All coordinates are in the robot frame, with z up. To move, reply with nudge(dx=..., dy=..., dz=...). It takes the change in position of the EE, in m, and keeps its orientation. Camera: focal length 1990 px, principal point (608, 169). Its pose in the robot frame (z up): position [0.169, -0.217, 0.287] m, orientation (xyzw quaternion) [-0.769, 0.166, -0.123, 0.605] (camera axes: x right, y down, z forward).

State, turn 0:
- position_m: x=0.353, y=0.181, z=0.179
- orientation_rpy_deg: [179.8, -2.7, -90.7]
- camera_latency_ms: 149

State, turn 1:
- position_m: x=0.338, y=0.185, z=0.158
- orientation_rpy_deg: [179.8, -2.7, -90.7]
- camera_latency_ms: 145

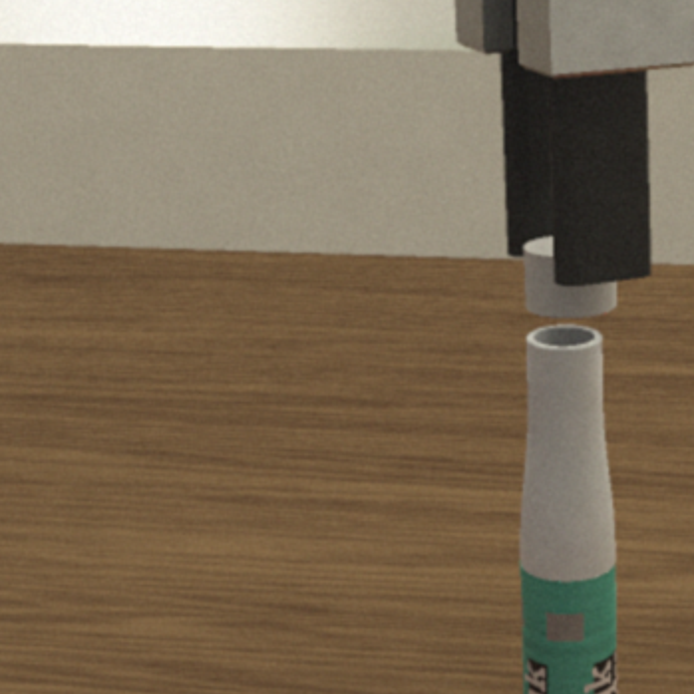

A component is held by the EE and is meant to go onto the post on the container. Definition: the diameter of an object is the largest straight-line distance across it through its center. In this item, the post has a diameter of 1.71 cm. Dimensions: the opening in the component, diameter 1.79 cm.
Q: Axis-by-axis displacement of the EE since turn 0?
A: x=-0.015, y=0.004, z=-0.021
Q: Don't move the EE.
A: nudge(dx=0.000, dy=0.000, dz=0.000)
